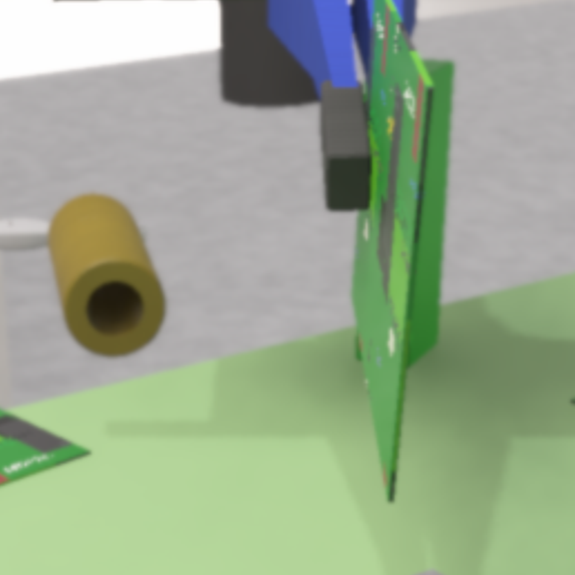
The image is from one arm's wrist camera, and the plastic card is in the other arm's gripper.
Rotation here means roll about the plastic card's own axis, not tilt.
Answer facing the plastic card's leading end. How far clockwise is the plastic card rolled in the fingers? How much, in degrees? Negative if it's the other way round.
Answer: 3
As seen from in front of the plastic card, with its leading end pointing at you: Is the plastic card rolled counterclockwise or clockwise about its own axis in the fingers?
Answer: clockwise
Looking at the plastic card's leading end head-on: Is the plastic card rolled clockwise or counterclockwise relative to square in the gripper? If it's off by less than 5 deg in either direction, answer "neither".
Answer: neither
